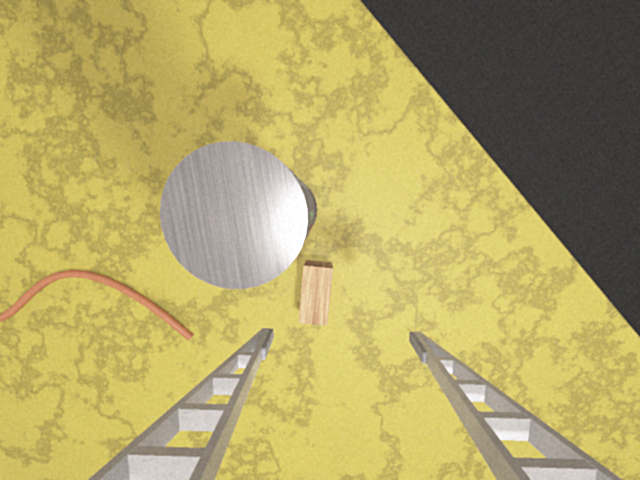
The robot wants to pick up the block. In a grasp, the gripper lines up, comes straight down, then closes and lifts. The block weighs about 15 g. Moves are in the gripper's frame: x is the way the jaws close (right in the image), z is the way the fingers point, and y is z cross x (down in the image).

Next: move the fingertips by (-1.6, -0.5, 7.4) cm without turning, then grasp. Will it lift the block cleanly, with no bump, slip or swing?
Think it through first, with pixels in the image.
Open fingertips: (272, 283) and (361, 285)
Their height above the table: 1.8 cm
Way in: clear.
The fingers overlap it by 0.5 cm from their tips.
Width at the pads: 2.3 cm
Once gripped, the pads press on it about 5° from head-on.
Weight: about 15 g
Center of mass: (316, 291), 0.9 cm horizontally from the middle of where it's gripped
The pads can hold that.
Answer: Yes.

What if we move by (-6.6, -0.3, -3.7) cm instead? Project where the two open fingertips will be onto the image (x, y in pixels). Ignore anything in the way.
(95, 366) and (274, 371)

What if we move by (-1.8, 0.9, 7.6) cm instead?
(270, 298) and (357, 300)

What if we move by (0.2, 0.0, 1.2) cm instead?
(281, 322) and (405, 325)
